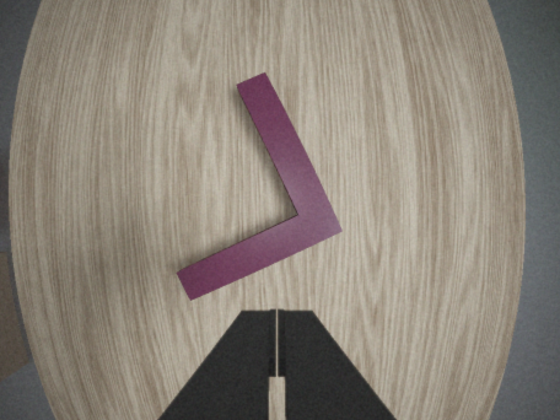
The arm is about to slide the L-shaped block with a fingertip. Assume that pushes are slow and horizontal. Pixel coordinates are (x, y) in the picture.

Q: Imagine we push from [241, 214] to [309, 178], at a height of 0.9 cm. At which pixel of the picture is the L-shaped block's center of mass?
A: [268, 200]

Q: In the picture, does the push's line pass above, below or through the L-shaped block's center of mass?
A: Through it

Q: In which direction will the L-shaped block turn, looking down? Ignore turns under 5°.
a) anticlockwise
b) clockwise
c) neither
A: c
